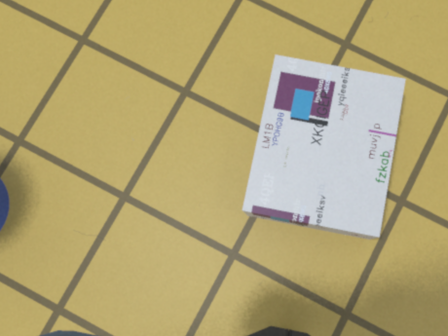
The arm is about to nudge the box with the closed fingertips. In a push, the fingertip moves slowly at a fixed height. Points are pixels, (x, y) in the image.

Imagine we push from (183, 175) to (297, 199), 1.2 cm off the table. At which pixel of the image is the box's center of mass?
(323, 149)

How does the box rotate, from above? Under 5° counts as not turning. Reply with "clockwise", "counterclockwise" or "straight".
counterclockwise
